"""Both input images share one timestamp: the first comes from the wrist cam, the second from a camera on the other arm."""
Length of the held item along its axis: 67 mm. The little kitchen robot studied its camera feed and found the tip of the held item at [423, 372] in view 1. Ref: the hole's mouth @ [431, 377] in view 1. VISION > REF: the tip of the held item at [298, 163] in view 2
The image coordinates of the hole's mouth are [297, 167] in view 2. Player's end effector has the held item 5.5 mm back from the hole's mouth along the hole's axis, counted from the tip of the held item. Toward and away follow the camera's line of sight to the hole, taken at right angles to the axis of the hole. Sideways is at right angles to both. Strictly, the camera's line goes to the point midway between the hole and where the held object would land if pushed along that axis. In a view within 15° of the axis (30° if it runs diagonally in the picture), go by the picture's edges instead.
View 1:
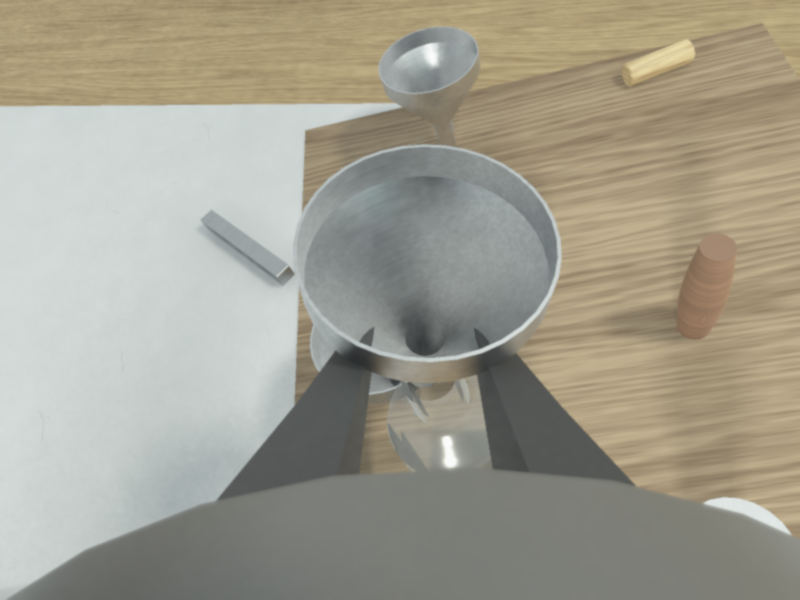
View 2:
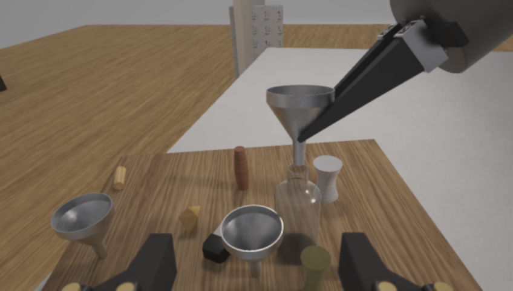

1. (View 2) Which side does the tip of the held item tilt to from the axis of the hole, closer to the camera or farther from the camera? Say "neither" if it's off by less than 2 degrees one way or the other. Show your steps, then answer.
If it were straight, the held item would be seen about 55° from end-on
It's seen about 68° from end-on
Its back end leans 68 - 55 = 13° farther from the camera, so its tip points closer to the camera
Answer: Closer
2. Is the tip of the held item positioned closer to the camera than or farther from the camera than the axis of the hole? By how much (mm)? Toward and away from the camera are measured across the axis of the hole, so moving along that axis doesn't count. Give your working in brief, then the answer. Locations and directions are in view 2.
View 2: tip at [298, 163], hole at [297, 167]
View 1: tip at [423, 372], hole at [431, 377]
Let g be the gap along the axis, d the offset away from view 2's camera, and s the offset to the right in view 2
s ≈ 0.9 mm
In view 2 it looks 3.8 mm out along the axis: 0.81 g + 0.58 d = 3.8
In view 1 it looks -1.4 mm across the axis (right is positive): 0.89 d - 0.45 s = -1.4
Solving: g = 5.5 mm, d = -1.1 mm
Answer: 1.1 mm closer
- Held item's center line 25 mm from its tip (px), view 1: [424, 334]
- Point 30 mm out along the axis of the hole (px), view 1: [409, 331]
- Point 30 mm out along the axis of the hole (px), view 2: [298, 139]
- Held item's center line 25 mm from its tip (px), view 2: [299, 137]
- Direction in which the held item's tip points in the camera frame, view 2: [0.03, 0.95, 0.32]
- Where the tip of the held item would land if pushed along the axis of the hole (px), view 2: [298, 168]
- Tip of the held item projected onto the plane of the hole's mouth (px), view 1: [427, 380]
